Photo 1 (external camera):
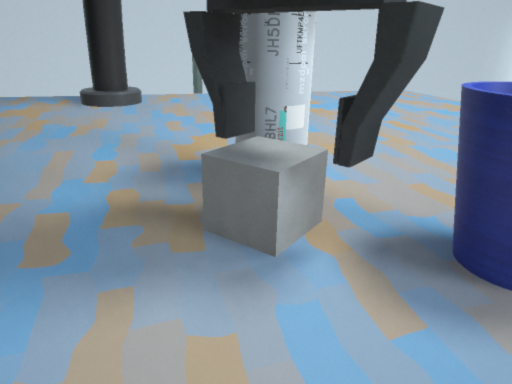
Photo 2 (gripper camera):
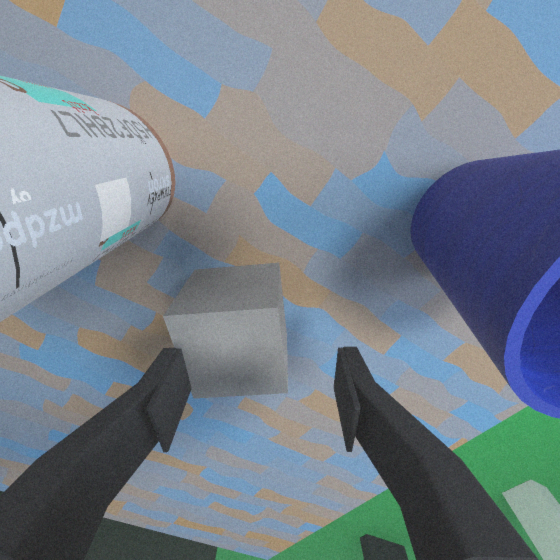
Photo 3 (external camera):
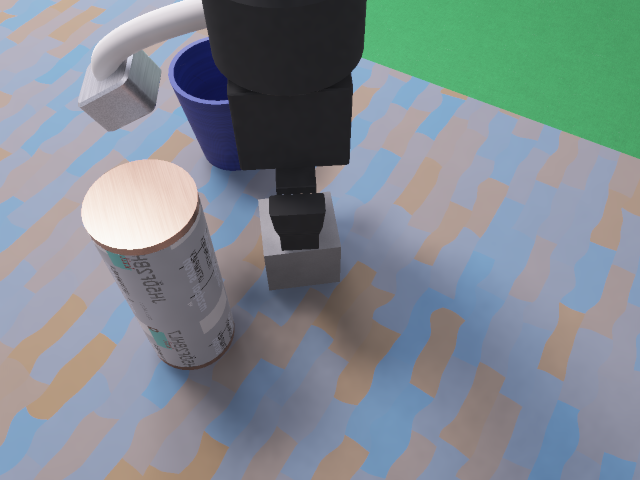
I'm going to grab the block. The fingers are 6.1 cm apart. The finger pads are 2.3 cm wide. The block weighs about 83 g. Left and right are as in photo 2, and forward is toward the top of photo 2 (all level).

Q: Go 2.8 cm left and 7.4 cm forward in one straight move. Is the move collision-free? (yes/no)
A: no
